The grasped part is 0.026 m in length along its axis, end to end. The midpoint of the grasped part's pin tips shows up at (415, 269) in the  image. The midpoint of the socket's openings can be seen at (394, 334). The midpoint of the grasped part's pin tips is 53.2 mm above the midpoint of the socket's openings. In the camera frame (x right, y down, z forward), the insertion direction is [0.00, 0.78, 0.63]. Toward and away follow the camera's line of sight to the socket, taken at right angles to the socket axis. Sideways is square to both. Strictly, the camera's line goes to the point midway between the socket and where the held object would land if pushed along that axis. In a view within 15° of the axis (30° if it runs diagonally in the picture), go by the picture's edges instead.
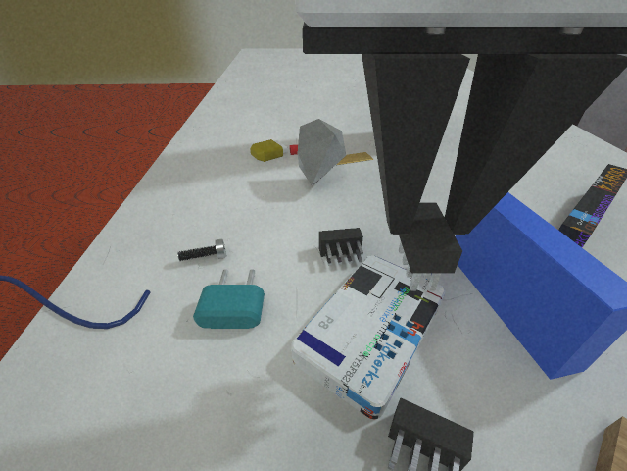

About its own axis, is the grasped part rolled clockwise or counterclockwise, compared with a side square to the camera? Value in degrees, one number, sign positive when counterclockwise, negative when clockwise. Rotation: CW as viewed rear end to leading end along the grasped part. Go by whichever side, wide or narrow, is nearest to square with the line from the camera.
24
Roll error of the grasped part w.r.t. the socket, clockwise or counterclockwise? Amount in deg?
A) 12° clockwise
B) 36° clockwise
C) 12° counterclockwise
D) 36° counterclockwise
D
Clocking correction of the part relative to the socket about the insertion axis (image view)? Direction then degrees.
CW 36 deg
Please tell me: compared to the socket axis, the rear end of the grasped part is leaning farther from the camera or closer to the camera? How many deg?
0°
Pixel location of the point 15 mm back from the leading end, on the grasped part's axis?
(422, 244)
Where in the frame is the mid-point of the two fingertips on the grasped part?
(426, 229)
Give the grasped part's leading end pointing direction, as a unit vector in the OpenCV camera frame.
[0.00, 0.78, 0.63]
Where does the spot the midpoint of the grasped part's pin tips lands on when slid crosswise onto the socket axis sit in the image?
(412, 267)
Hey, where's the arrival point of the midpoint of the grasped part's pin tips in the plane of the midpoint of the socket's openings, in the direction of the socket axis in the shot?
(396, 336)
